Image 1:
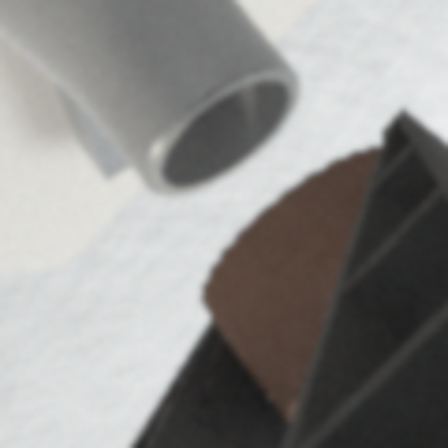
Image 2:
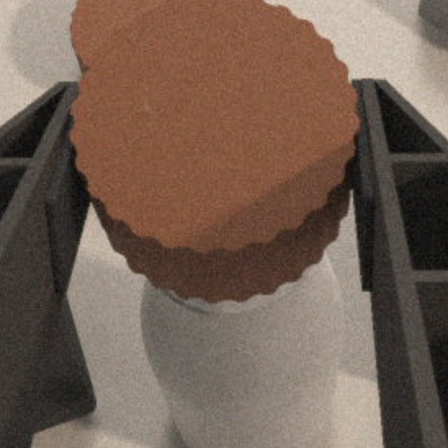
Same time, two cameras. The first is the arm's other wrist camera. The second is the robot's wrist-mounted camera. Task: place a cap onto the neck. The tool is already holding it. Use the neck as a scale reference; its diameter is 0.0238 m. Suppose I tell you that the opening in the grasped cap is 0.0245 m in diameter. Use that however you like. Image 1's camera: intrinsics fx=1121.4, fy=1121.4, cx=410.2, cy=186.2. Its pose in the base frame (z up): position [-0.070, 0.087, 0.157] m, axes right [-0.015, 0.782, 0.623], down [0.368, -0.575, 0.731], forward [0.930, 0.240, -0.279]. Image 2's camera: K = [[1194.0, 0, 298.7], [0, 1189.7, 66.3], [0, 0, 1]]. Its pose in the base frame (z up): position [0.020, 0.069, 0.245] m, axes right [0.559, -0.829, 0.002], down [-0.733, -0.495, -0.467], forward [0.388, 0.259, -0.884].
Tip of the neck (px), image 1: (227, 135)
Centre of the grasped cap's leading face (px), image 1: (303, 229)
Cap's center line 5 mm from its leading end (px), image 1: (328, 260)
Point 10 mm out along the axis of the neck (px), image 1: (274, 193)
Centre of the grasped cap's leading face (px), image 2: (223, 178)
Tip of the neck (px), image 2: (229, 227)
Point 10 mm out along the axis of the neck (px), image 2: (225, 199)
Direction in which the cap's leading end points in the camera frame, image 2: [0.00, 0.47, 0.88]
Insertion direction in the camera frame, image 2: [0.00, 0.47, 0.88]
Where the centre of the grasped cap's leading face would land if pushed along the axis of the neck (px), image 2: (230, 225)
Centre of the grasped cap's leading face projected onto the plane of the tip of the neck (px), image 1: (228, 135)

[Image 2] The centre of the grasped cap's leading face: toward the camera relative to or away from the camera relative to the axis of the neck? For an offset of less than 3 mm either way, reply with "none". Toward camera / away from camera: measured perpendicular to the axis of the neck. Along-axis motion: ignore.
none

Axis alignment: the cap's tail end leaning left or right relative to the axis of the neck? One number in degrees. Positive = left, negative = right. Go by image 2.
0.0
